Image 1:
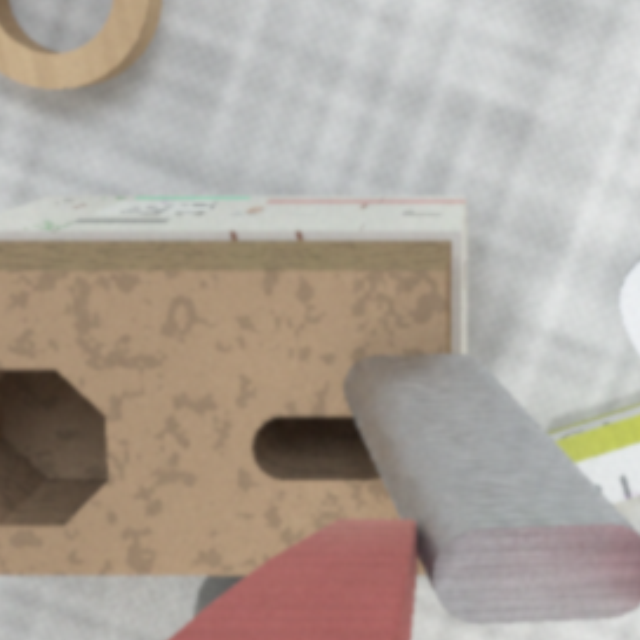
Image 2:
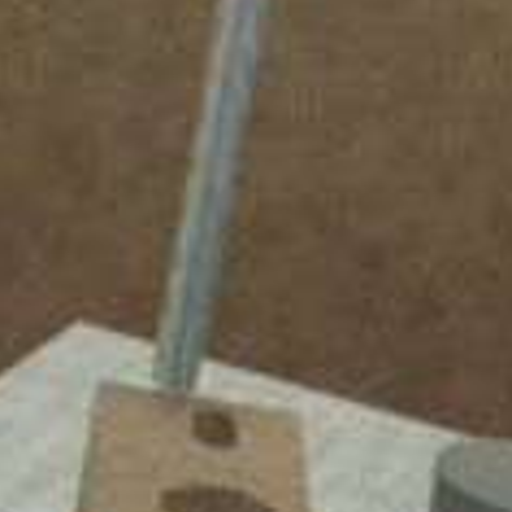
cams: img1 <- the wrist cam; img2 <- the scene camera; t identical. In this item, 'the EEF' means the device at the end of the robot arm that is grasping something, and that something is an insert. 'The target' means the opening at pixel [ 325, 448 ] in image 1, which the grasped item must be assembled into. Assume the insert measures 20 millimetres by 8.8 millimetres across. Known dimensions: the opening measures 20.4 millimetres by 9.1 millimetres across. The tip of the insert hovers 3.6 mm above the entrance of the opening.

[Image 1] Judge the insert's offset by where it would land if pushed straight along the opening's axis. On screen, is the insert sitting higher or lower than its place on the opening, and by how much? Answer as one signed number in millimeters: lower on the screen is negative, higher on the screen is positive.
+9 mm
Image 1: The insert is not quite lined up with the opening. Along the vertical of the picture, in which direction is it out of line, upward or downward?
Upward
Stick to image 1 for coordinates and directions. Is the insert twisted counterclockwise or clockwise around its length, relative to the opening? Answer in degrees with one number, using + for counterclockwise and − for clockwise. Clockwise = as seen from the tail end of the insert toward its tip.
0
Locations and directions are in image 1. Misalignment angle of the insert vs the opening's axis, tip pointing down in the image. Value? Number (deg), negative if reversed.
-1
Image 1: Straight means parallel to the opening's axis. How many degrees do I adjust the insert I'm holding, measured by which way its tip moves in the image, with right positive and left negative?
8°
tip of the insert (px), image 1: [417, 386]
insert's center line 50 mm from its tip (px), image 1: [468, 461]
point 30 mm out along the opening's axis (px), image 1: [307, 494]
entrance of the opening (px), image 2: [215, 428]
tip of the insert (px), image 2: [173, 381]
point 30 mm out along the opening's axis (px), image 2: [241, 286]
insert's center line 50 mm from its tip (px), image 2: [217, 140]
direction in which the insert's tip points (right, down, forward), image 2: [-0.18, 0.98, 0.01]
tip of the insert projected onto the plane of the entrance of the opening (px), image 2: [170, 398]
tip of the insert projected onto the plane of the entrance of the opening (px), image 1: [418, 382]
